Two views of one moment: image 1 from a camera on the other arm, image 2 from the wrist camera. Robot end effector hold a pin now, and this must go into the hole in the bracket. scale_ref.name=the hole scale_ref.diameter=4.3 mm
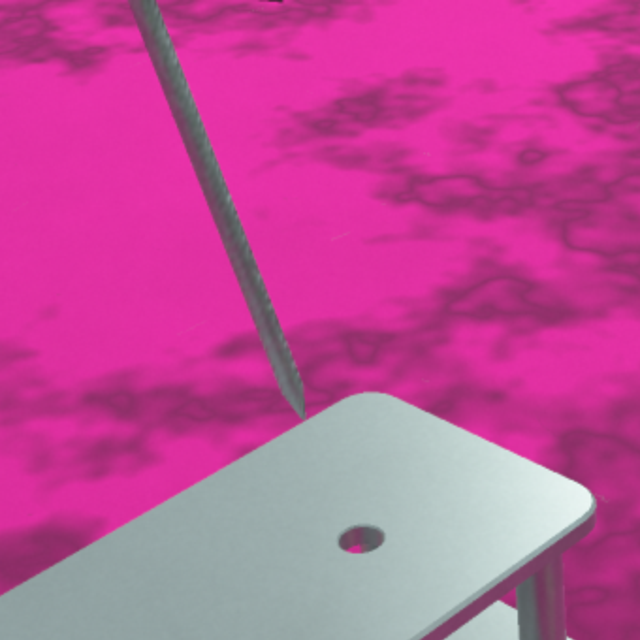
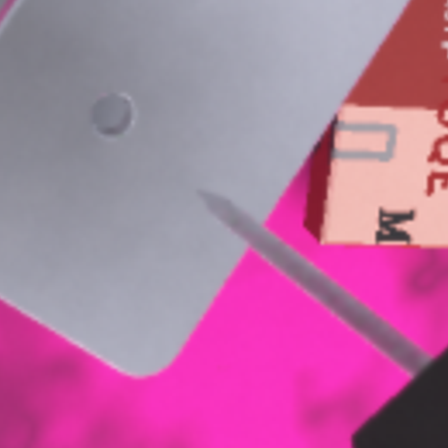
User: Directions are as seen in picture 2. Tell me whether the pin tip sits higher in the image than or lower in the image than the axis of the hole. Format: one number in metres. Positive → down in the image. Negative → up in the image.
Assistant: 0.003

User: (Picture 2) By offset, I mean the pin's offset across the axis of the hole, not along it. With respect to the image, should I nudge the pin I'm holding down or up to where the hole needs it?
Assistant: up

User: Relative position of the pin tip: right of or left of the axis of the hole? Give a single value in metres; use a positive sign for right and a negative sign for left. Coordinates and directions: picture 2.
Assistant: 0.005

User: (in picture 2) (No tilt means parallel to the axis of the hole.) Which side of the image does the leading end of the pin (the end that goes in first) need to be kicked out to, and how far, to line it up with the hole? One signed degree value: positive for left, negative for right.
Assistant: -13°

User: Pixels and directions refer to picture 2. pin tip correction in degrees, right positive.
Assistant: 13

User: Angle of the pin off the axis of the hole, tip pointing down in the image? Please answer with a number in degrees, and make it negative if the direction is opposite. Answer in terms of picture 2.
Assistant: -4

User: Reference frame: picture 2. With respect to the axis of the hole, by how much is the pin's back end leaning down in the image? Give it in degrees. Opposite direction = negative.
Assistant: 4
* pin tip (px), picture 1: (304, 419)
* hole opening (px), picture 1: (360, 538)
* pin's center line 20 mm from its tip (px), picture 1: (228, 224)
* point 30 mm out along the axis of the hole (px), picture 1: (324, 259)
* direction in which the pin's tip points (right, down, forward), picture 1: [0.24, 0.83, 0.51]
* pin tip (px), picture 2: (199, 191)
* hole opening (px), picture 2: (112, 115)
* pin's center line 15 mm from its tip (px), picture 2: (297, 268)
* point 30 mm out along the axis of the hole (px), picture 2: (221, 246)
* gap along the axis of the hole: 0.011 m
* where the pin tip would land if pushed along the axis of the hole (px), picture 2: (160, 146)
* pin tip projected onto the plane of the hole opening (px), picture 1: (318, 515)
